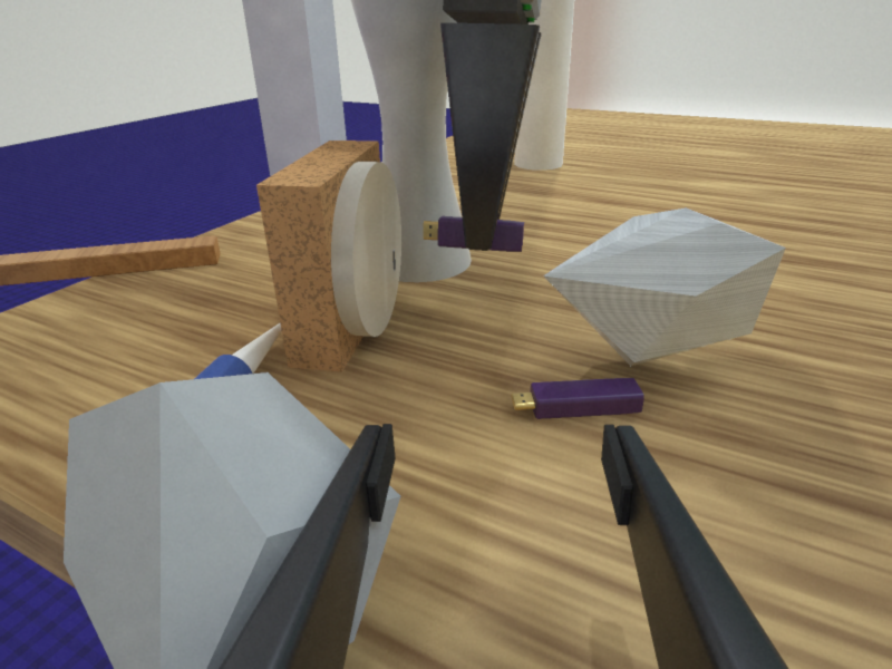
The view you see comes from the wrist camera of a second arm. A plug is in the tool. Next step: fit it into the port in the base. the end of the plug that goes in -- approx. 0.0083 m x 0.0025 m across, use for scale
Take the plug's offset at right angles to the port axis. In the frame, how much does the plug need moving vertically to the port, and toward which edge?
13.8 mm, toward the bottom edge
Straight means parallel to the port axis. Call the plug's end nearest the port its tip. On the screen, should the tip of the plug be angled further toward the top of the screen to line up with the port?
No
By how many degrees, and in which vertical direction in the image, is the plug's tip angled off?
1.7° up
